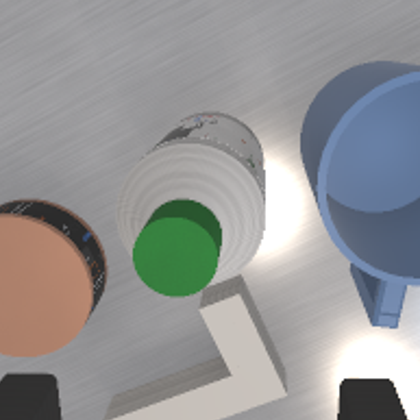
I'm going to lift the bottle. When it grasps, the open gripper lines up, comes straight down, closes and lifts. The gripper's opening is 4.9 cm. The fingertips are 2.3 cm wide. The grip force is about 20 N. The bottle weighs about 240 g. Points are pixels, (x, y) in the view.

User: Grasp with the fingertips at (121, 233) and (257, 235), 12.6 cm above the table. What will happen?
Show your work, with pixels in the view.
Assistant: Way in: clear.
The fingers overlap it by 2.1 cm from their tips.
Width at the pads: 2.7 cm
Once gripped, the pads press on it head-on.
Weight: about 240 g
Center of mass: (201, 191), 0.1 cm horizontally from the middle of where it's gripped
The pads can hold that.
Answer: It's held firmly, and lifts cleanly.
